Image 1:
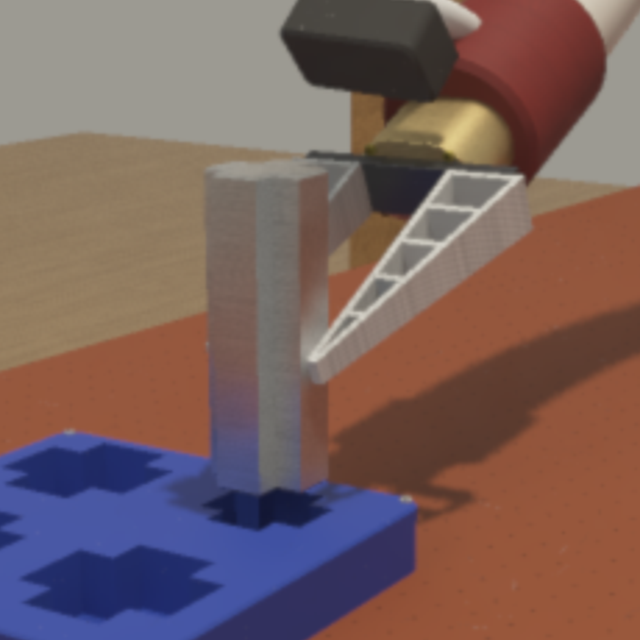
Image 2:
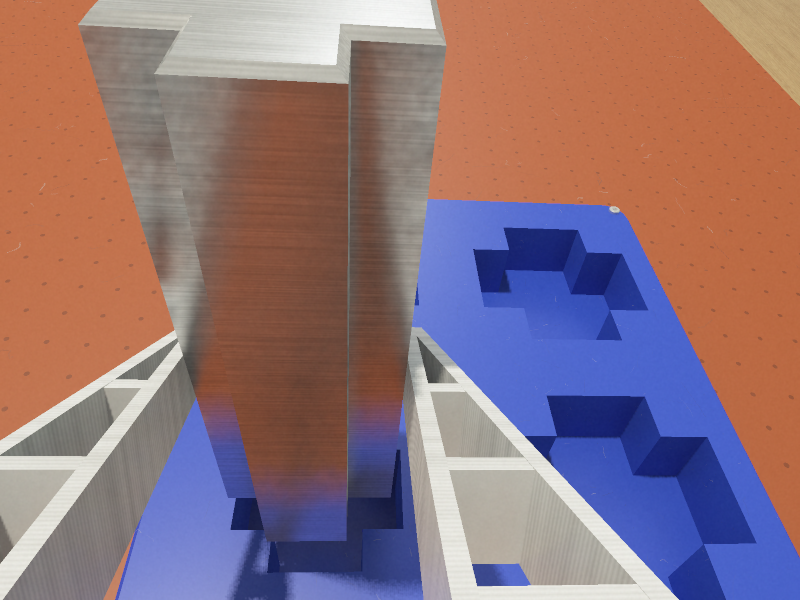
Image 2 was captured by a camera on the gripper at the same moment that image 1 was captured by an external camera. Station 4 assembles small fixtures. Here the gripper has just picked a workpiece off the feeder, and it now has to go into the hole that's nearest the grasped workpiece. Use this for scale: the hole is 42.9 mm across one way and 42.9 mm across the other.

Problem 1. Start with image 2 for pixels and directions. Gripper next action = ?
It's lined up and straight, so push it straight in.
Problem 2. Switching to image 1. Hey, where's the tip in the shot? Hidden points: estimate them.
(269, 478)
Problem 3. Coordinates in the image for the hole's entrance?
(266, 507)
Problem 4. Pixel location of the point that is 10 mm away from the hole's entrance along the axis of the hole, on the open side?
(266, 481)
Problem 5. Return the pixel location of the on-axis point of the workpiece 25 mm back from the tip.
(268, 410)
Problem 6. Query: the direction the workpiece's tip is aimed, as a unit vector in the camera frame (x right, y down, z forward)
[0.01, 0.95, 0.32]
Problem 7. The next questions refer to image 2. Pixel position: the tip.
(313, 465)
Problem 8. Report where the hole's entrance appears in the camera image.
(320, 487)
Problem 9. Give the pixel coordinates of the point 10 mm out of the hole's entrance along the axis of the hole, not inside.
(319, 468)
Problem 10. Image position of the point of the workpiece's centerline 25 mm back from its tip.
(308, 409)
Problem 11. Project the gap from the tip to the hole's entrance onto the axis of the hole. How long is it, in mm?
11.2 mm
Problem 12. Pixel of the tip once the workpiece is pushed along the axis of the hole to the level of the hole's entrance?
(314, 487)
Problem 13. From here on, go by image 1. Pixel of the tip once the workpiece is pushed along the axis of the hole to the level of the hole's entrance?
(269, 508)
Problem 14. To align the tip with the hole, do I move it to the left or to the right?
Left
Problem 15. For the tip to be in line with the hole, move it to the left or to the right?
Left
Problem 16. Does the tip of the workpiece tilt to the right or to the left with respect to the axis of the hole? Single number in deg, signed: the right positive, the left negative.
0
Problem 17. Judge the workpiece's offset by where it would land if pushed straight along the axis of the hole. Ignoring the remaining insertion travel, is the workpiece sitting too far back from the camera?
No.
